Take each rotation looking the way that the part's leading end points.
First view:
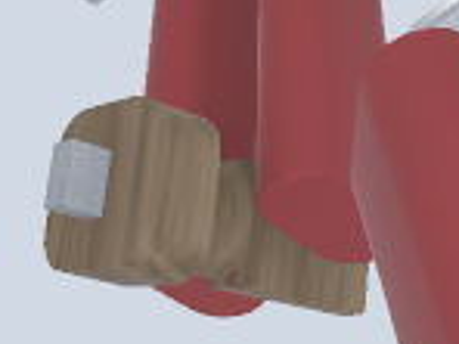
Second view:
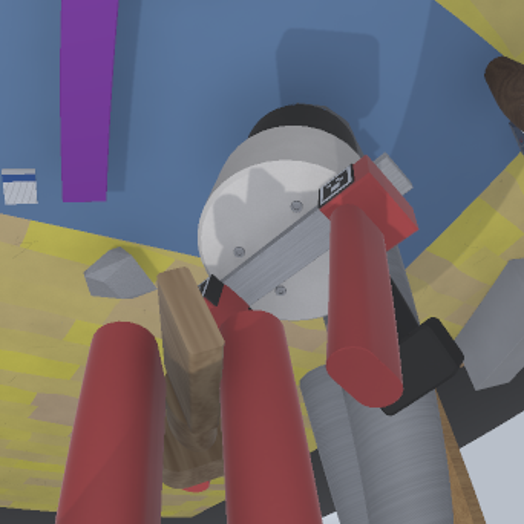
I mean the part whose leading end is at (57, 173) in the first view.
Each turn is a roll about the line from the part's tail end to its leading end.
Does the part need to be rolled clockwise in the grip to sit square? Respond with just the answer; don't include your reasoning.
Yes
